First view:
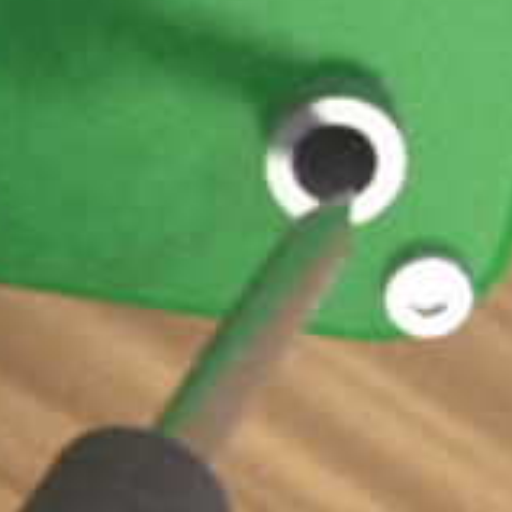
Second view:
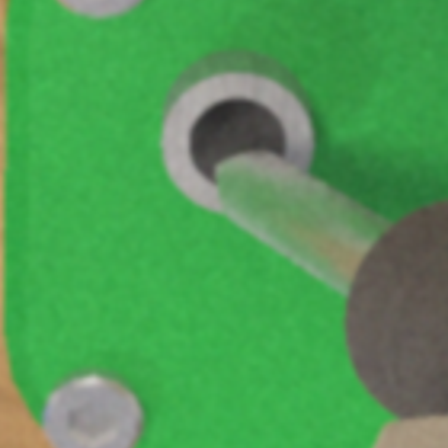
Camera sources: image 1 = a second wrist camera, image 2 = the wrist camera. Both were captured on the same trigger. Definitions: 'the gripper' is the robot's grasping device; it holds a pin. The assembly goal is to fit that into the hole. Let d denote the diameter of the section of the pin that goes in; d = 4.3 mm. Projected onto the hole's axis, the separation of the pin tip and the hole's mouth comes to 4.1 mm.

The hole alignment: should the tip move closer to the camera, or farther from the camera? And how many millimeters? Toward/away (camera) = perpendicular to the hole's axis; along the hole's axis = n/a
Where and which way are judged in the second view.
farther, 0.1 mm
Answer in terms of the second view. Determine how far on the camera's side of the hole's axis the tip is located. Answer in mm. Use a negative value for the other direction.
0.1
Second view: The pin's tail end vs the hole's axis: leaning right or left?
right
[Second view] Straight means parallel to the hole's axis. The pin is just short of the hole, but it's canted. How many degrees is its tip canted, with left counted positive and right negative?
+17°
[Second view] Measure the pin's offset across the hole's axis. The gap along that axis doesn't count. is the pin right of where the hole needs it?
no
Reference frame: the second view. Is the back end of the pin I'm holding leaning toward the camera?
Yes.
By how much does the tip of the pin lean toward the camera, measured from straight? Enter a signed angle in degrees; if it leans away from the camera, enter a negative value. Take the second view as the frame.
-9°
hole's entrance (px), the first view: (334,163)
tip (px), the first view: (349,192)
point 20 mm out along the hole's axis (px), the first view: (334,296)
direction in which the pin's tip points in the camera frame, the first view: [0.44, -0.60, 0.67]
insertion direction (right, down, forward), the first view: [0.15, -0.55, 0.83]
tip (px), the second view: (221,167)
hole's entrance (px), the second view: (237,144)
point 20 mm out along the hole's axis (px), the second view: (239,274)
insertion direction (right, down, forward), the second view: [-0.11, -0.36, 0.93]
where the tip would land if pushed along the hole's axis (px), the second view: (221,142)
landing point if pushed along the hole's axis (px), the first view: (349,166)
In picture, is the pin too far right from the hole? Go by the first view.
Yes
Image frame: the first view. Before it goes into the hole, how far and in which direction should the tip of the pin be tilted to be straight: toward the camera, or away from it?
6° away from the camera
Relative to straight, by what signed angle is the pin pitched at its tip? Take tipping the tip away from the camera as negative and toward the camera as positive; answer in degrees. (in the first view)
+6°
